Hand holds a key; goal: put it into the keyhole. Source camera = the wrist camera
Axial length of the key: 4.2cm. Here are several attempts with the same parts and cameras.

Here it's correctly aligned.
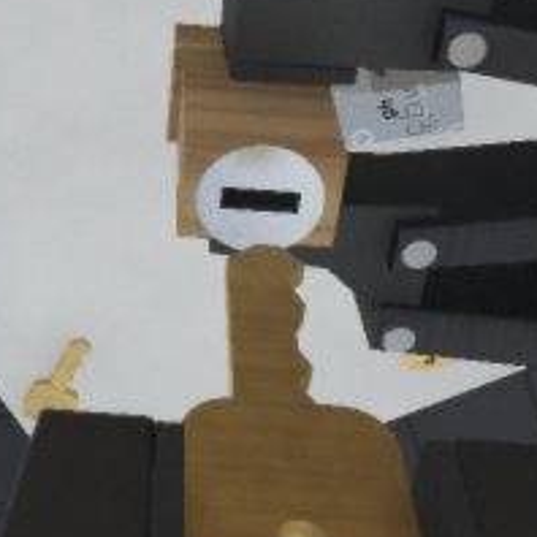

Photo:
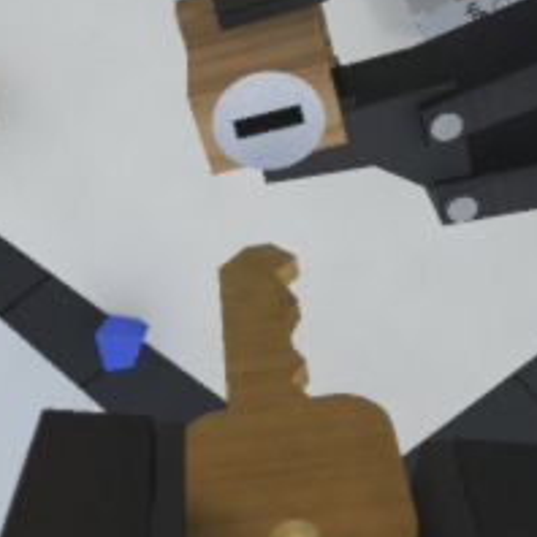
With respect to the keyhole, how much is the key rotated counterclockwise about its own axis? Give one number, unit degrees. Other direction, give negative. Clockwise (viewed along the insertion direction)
-5
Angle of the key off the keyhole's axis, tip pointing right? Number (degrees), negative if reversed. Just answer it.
-1
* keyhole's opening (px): (268, 121)

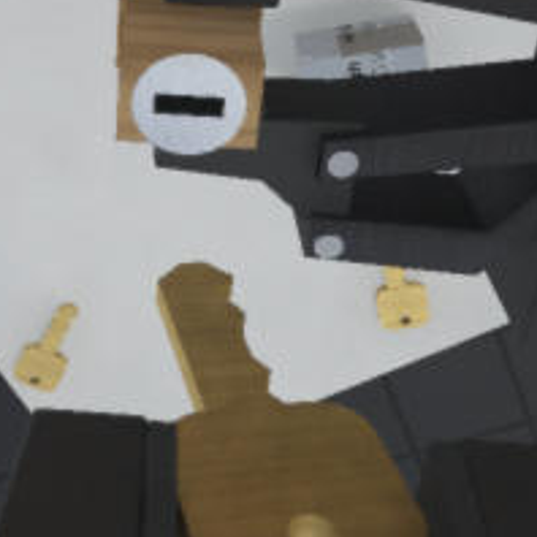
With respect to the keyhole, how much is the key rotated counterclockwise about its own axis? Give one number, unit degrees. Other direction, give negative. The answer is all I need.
-1
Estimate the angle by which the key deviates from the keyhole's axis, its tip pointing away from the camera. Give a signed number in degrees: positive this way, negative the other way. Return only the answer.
3
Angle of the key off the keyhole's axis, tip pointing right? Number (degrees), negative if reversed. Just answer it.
-13
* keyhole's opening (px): (188, 105)

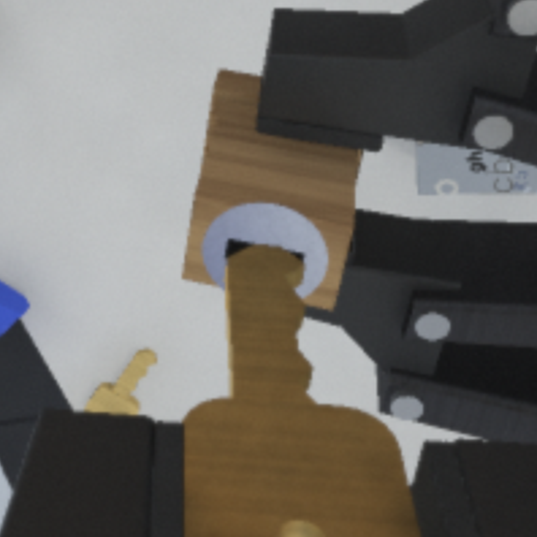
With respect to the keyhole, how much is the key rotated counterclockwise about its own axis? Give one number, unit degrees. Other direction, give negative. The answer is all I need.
2
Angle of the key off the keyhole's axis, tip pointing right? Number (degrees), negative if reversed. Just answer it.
-9
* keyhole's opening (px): (264, 255)

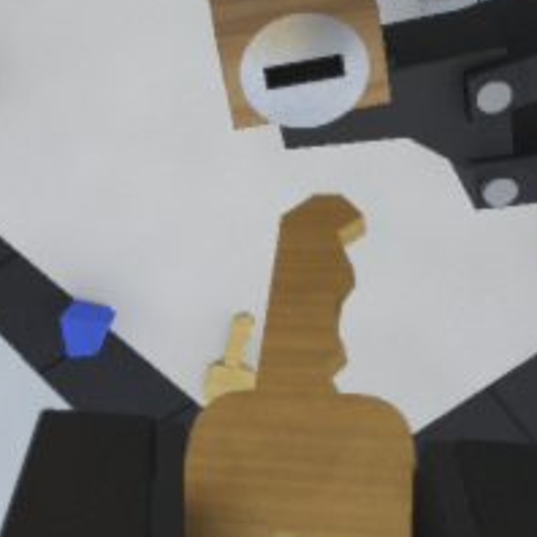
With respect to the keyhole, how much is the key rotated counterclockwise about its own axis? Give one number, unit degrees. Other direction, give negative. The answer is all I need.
0
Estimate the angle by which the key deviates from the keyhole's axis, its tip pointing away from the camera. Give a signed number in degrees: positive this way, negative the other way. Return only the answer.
-11
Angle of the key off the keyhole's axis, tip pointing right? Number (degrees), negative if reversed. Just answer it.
13
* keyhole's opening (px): (304, 71)

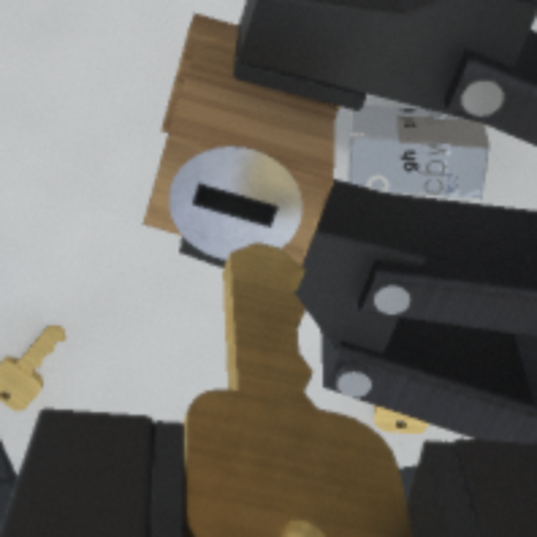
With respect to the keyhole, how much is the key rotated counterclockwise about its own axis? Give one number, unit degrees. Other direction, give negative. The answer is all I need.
-2
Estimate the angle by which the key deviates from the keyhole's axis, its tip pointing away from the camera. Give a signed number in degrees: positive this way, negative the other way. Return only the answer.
-1
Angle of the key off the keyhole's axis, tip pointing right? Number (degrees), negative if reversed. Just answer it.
-8
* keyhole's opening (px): (235, 205)

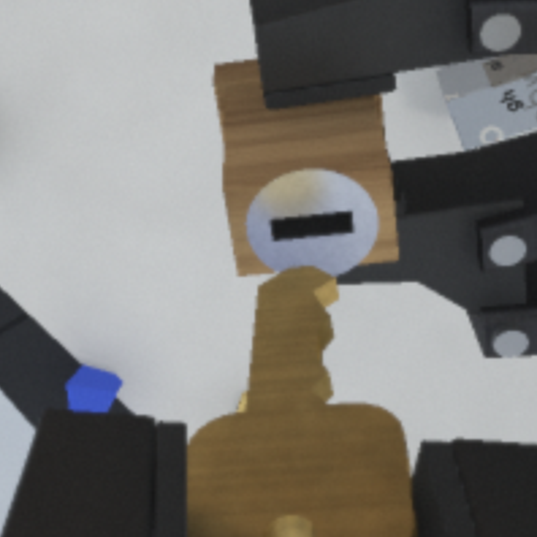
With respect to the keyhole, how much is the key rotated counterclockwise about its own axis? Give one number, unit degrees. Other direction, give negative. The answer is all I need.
3
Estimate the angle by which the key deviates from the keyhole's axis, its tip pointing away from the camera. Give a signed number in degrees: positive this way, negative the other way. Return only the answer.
3
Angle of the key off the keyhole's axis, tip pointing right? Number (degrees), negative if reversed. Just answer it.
3
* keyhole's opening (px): (311, 225)

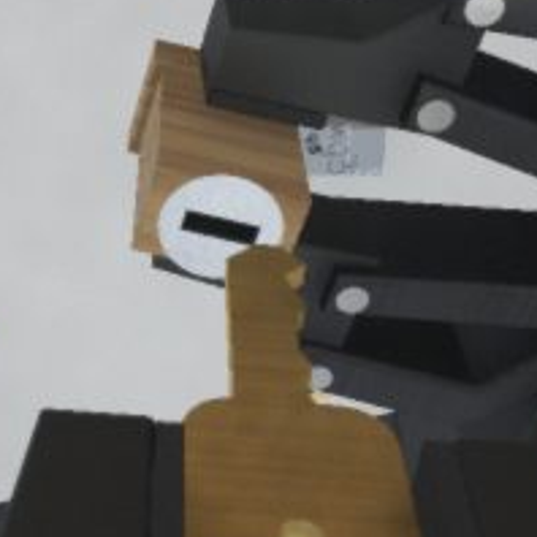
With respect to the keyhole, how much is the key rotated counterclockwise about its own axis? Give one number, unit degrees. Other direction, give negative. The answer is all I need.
11
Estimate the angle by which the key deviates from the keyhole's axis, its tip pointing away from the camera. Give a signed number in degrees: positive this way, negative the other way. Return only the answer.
0
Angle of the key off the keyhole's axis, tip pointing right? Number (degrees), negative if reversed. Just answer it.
0
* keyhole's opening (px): (220, 228)
